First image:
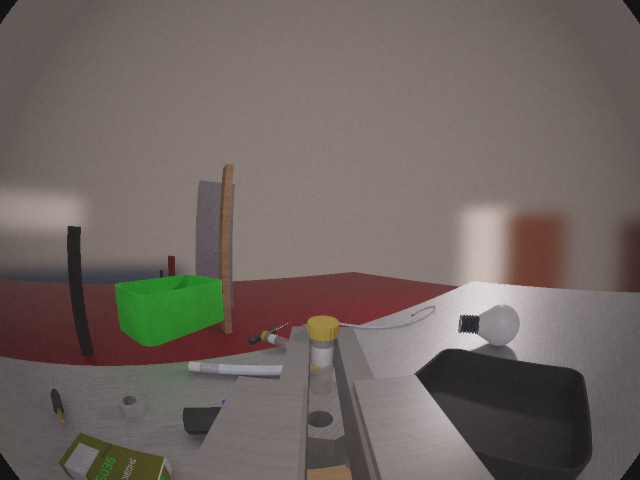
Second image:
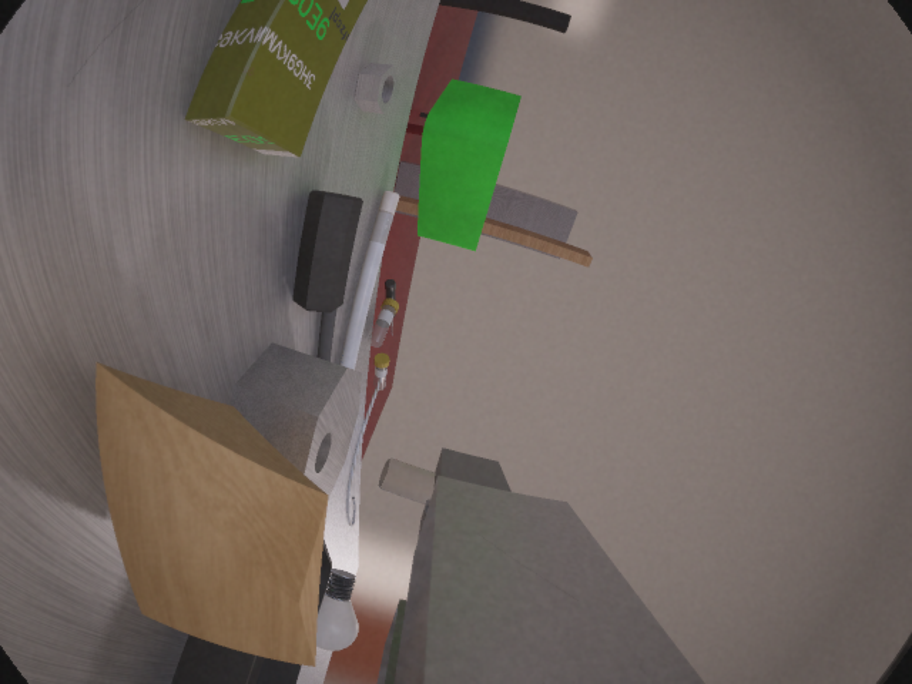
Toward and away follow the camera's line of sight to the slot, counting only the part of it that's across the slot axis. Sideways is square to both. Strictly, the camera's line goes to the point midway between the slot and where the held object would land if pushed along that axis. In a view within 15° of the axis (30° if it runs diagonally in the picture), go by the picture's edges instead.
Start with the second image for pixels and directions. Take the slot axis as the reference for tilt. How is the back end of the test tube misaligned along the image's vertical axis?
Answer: Tilted down
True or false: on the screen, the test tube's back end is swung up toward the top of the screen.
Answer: False
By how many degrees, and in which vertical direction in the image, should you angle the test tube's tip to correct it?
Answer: 3° down
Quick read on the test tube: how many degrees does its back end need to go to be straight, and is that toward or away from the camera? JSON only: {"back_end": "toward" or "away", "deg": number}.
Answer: {"back_end": "away", "deg": 6}
